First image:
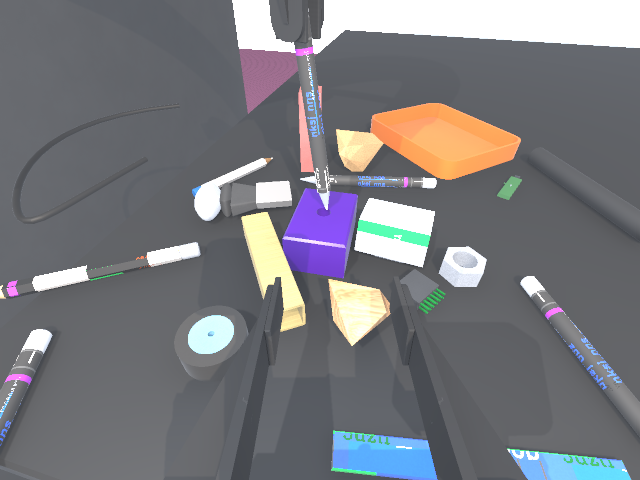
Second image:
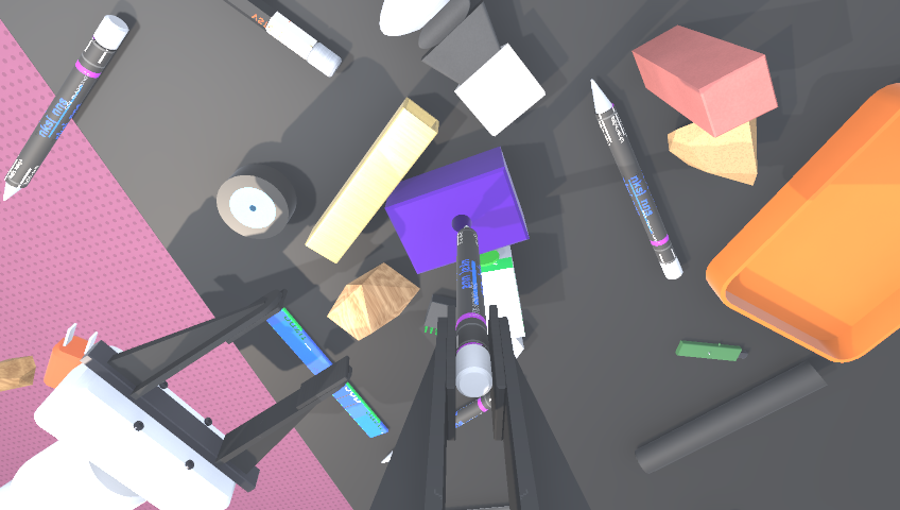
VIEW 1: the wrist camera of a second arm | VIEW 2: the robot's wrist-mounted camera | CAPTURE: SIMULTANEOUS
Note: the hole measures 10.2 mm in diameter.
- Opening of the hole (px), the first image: x=323, y=212
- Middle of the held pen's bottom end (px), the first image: x=326, y=209
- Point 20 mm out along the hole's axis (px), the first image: x=324, y=187
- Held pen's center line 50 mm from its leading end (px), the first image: x=317, y=141
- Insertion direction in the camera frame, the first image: [-0.01, 0.75, 0.66]
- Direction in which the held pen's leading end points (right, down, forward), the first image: [0.13, 0.80, 0.59]
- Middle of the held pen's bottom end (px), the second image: x=466, y=226
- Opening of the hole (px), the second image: x=461, y=223
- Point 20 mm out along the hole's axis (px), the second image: x=462, y=243
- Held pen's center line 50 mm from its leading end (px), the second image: x=468, y=266
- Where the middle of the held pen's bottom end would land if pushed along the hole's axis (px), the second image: x=466, y=225
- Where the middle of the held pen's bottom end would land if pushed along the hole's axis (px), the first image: x=326, y=210
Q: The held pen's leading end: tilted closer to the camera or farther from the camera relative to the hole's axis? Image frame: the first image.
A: Closer
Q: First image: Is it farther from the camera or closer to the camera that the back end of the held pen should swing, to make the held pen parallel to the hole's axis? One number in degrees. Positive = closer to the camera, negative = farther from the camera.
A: 5
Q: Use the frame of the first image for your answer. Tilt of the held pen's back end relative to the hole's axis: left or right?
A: Left
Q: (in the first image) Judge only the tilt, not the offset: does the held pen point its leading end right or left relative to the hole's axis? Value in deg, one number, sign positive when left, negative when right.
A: -8
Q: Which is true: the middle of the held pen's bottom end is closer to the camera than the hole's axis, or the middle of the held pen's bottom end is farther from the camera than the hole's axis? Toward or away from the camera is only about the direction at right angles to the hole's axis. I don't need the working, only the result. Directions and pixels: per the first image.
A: Farther
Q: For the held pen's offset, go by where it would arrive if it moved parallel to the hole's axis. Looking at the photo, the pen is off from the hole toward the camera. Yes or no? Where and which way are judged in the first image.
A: No
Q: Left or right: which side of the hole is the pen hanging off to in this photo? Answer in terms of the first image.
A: right
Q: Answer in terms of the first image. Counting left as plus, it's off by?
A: -2 mm
